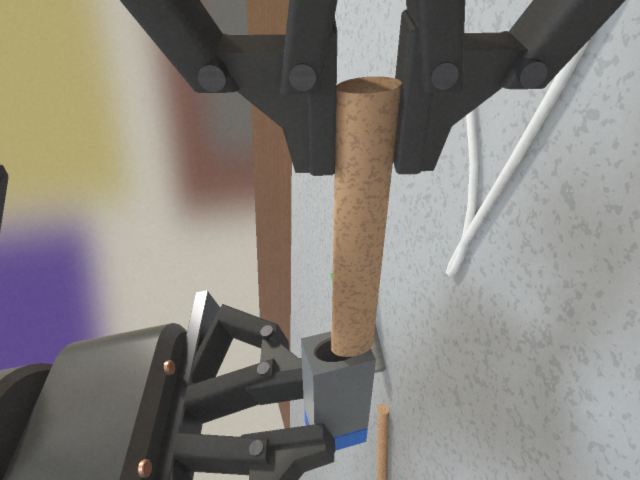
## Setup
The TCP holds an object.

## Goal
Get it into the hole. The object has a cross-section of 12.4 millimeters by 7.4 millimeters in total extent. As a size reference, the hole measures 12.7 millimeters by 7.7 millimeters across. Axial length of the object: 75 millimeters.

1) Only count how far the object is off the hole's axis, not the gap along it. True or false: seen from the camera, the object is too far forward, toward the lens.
False
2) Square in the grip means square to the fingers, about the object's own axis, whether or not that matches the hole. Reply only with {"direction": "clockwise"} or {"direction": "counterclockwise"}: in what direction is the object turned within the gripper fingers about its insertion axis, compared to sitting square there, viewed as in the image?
{"direction": "counterclockwise"}
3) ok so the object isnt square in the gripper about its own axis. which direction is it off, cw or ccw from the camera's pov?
ccw
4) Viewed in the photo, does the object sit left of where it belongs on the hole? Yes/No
No
